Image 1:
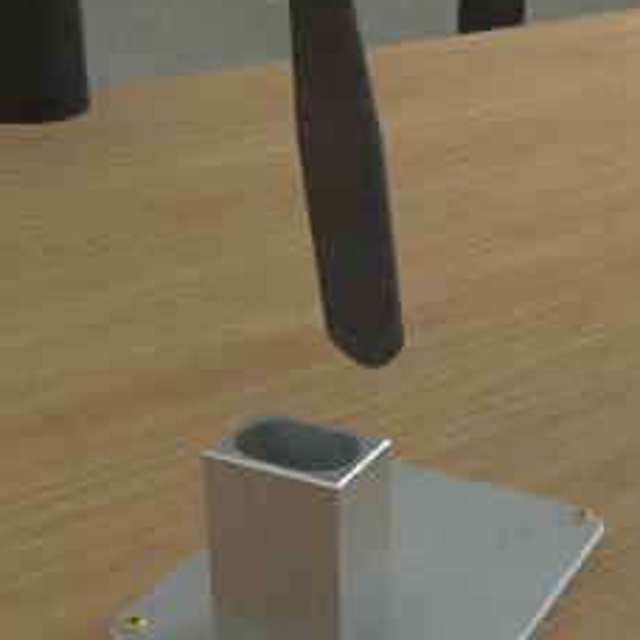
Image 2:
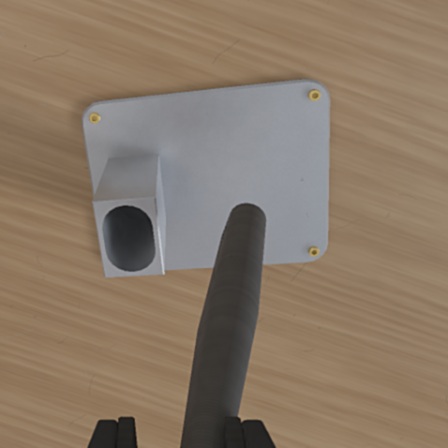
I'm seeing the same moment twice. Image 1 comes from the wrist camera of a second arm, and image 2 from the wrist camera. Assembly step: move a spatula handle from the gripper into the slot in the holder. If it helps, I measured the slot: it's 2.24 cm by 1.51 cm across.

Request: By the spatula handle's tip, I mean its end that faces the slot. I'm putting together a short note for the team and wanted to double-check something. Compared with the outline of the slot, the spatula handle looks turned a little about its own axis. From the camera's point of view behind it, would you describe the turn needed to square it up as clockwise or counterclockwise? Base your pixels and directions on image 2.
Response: Counterclockwise
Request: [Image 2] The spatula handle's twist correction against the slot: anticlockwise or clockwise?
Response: The twist correction is anticlockwise.
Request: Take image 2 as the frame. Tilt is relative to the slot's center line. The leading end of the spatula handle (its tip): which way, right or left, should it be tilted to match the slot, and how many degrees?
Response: Left, 13°
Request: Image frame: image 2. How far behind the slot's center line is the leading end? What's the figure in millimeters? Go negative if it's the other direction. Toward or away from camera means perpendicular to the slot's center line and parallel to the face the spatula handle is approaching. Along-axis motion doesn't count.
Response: -5.1
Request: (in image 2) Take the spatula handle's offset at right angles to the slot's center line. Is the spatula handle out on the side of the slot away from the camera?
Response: No
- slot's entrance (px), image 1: (297, 445)
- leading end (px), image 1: (367, 355)
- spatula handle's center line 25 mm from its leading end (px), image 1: (352, 237)
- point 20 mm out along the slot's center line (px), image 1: (294, 334)
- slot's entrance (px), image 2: (128, 239)
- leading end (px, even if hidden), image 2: (244, 223)
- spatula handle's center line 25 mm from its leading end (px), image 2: (235, 273)
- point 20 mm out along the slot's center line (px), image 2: (122, 277)
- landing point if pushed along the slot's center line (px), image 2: (242, 219)
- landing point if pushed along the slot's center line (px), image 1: (367, 368)
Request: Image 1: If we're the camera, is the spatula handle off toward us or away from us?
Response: away from us
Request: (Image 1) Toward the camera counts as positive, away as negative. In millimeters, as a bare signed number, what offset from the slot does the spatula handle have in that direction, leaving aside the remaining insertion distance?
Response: -31.0
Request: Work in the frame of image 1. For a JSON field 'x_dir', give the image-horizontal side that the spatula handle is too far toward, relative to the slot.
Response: right
